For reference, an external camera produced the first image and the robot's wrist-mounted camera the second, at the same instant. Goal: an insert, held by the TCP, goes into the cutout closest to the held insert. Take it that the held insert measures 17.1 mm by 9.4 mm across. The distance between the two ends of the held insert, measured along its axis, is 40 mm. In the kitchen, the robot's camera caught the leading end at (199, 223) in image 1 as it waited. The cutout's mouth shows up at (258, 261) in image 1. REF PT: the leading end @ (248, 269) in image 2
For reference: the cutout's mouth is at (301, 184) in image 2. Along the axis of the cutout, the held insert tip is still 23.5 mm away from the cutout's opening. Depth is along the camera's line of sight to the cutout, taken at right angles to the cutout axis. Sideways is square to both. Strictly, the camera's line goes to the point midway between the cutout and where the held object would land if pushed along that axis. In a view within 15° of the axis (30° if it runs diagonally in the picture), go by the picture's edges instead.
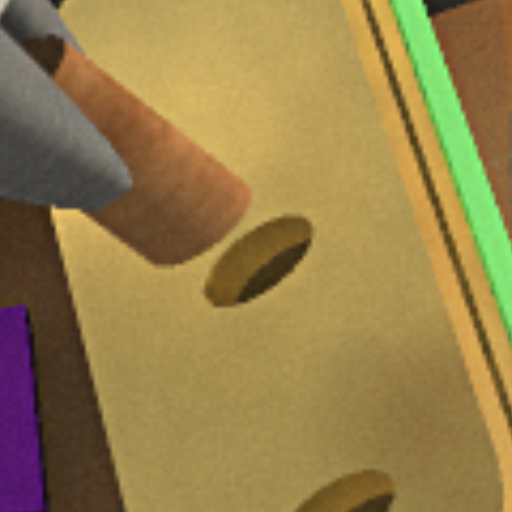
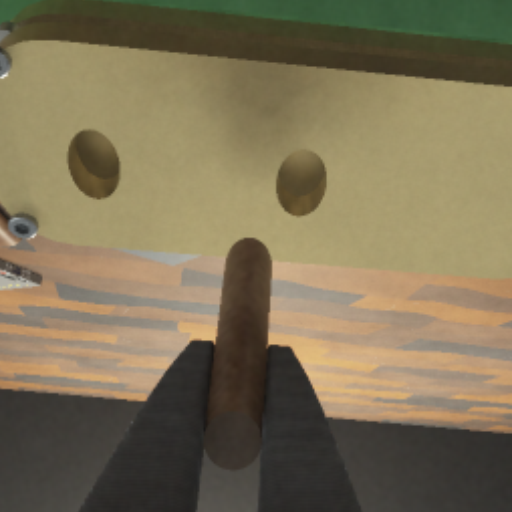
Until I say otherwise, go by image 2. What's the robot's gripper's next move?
Move the insert 1.00 cm right and 0.39 cm toward the camera. Then guide it straight in.
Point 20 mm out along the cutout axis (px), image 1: (173, 197)
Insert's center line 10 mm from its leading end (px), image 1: (154, 190)
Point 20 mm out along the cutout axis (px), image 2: (299, 246)
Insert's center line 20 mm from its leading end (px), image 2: (241, 346)
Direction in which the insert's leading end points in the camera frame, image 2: [-0.01, -0.68, 0.73]
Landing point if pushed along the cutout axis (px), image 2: (255, 194)
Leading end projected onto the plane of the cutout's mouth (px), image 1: (299, 299)
